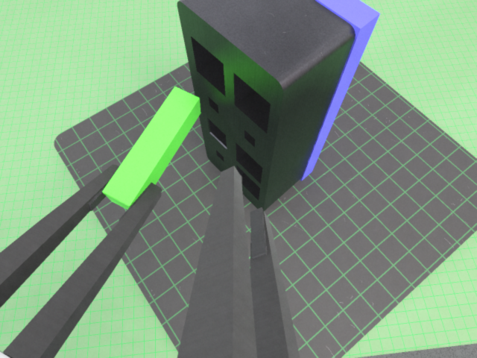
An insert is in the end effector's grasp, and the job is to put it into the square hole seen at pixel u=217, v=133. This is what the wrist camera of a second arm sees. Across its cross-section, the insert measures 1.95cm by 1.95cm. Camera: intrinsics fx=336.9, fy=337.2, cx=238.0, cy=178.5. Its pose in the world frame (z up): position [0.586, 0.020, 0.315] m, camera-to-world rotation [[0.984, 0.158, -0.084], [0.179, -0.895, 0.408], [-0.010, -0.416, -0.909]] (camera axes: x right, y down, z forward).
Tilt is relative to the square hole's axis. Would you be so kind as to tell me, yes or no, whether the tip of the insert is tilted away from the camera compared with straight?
Yes
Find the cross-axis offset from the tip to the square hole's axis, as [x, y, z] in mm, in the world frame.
[11.1, -8.5, -41.5]
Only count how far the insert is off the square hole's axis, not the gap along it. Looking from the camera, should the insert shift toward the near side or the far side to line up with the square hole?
Far side
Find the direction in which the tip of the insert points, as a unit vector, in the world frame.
[0.28, 0.96, 0.04]
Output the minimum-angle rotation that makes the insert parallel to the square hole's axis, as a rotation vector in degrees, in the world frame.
[-2, 1, -21]
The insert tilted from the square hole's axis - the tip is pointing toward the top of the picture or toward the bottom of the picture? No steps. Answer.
up
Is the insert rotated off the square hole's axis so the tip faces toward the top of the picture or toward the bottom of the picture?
up
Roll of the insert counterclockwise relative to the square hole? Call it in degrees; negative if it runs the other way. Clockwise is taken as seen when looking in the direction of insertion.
-5.9
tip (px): [188, 99]
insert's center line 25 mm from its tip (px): [170, 126]
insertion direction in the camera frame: [0.74, -0.62, 0.27]
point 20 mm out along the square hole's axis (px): [198, 148]
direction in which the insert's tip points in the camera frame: [0.45, -0.83, 0.33]
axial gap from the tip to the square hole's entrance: 12 mm
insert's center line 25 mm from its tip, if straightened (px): [160, 119]
